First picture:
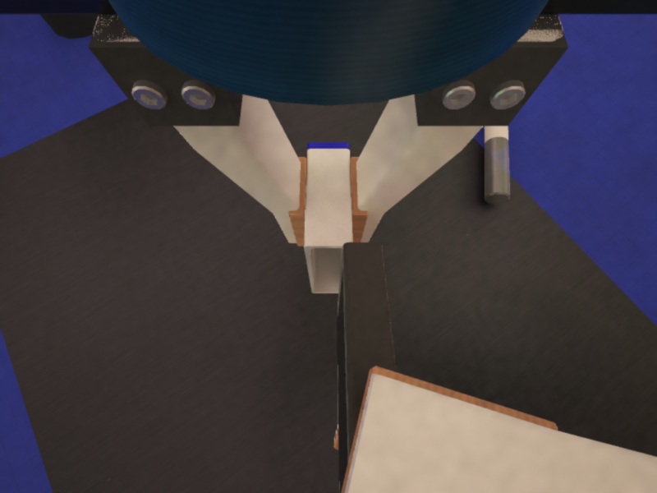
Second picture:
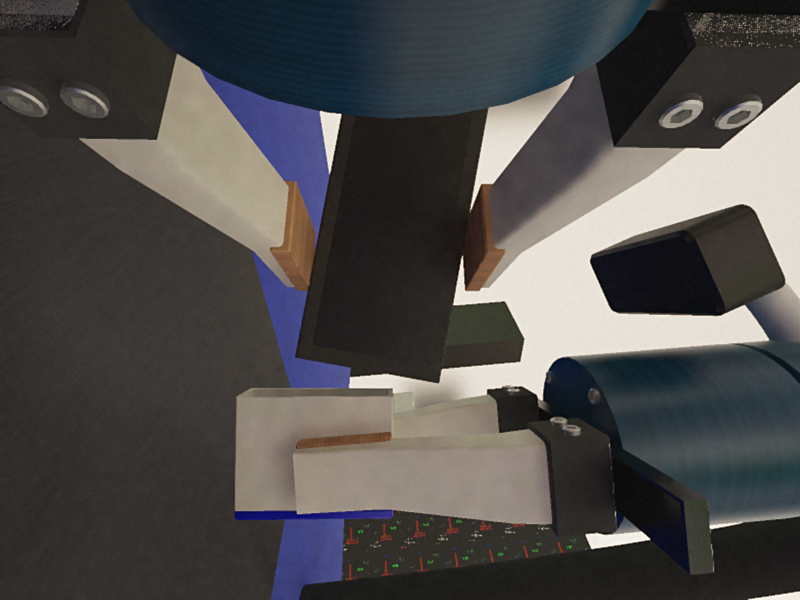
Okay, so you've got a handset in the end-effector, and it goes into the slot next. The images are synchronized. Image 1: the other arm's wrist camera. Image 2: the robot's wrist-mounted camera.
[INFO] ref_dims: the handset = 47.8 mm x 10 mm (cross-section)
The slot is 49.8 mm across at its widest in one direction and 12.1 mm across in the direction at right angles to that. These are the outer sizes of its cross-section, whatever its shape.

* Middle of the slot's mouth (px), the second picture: (318, 392)
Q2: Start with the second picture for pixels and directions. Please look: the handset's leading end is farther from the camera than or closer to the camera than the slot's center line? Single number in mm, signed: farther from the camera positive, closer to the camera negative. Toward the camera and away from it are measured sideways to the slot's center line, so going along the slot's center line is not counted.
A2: -10
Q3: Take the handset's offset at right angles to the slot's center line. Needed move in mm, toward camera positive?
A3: -10 mm
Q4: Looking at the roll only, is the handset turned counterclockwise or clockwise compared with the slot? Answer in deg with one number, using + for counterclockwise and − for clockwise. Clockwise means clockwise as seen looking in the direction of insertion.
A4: -1
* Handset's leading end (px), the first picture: (355, 285)
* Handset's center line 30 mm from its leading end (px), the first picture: (360, 387)
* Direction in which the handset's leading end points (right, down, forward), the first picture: [0.00, -0.83, 0.56]
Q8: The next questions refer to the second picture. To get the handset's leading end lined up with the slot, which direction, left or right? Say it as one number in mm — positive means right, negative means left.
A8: -17
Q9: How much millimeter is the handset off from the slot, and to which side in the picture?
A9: 17 mm to the right
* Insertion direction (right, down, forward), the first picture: [0.00, -0.91, 0.41]
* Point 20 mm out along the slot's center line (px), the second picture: (319, 335)
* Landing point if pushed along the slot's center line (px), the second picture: (367, 397)
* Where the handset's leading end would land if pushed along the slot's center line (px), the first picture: (354, 256)
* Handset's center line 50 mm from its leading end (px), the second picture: (395, 222)
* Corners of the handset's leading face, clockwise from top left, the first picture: (343, 241), (382, 242), (363, 314), (336, 314)
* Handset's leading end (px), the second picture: (368, 368)
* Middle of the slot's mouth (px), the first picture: (328, 274)
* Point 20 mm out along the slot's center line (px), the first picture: (328, 328)
